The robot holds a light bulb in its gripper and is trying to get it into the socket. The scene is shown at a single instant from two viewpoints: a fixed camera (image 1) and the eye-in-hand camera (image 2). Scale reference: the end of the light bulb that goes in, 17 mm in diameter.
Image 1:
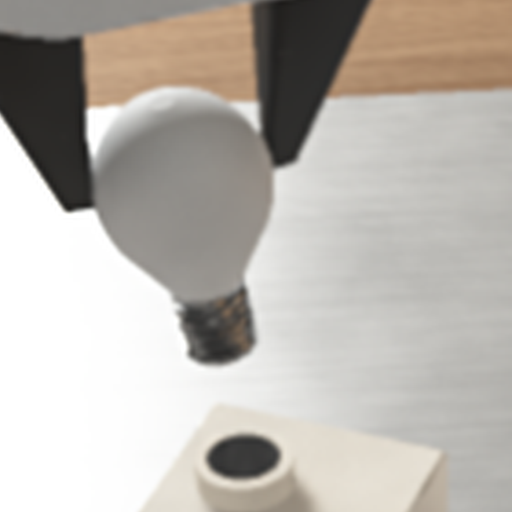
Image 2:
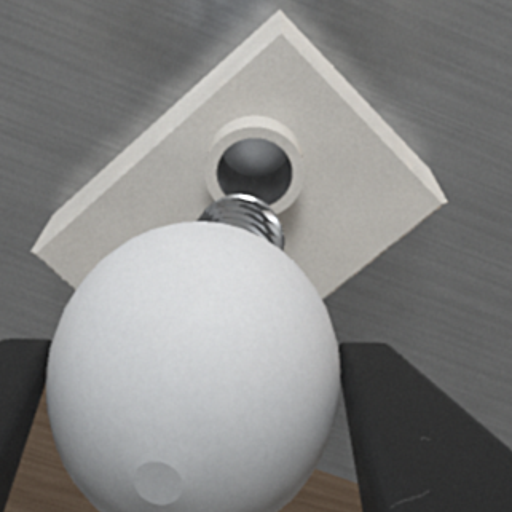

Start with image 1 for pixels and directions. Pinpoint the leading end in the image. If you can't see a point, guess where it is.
(221, 345)
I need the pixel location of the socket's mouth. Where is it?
(243, 456)
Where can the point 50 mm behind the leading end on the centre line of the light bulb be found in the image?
(170, 137)
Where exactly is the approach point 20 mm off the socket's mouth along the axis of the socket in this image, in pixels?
(237, 382)
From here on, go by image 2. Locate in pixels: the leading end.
(240, 234)
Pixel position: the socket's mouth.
(254, 173)
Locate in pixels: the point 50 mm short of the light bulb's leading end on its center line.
(175, 430)
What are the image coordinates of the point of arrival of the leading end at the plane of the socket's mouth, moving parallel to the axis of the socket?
(244, 168)
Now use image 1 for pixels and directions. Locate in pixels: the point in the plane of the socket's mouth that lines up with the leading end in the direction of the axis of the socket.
(232, 456)
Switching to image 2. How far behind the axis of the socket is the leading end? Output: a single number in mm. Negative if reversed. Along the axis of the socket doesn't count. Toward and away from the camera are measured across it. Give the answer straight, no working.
-1
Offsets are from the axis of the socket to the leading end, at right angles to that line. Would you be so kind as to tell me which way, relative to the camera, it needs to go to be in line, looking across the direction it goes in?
Away from the camera
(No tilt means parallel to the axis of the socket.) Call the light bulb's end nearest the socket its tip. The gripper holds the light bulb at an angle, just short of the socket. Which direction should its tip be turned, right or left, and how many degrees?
Left, 7 degrees
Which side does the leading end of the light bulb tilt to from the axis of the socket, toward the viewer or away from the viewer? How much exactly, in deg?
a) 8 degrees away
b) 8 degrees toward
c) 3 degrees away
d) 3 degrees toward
c
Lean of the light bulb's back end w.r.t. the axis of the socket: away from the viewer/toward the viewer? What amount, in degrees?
Toward, 3 degrees
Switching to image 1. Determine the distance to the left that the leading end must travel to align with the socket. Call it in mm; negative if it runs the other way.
-3
